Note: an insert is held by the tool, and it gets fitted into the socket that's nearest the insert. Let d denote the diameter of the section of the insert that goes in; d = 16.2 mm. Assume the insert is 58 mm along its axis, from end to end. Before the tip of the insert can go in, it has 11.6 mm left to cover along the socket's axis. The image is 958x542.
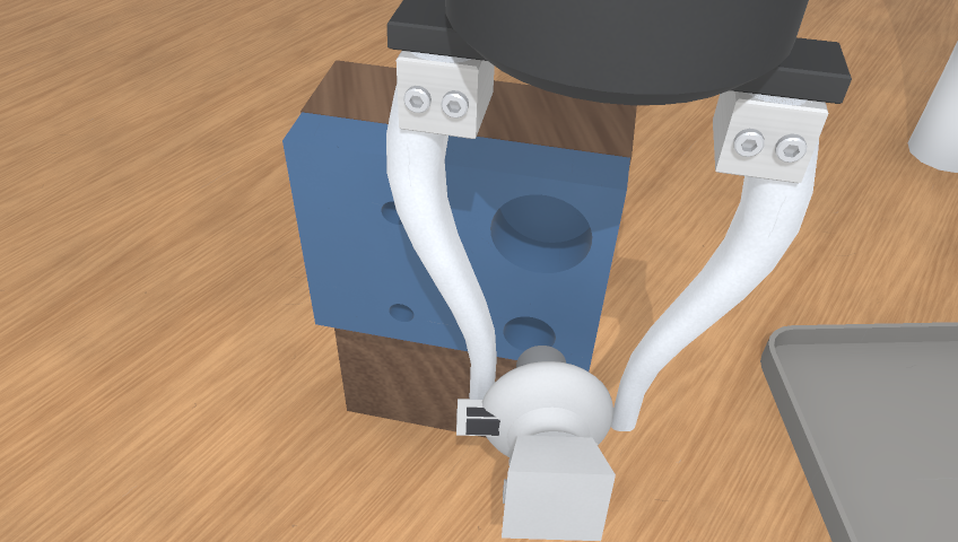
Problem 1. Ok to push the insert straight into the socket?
No. Swing the insert's tail end 11° left and 10° away from the camera, pivoting on its tip. Move the insert 5.7 mm left. Then guide it straight in.

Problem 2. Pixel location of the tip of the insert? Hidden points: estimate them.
(541, 363)

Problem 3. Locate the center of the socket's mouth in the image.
(529, 335)

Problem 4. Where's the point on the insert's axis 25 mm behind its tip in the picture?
(546, 418)

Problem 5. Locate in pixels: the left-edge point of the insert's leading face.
(517, 361)

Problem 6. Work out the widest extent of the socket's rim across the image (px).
53

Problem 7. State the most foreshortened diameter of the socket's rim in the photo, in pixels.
35

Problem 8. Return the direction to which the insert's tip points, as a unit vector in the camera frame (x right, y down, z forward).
[0.01, -0.57, 0.82]

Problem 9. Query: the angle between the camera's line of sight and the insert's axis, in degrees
41

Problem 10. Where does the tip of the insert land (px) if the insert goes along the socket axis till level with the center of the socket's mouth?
(545, 337)
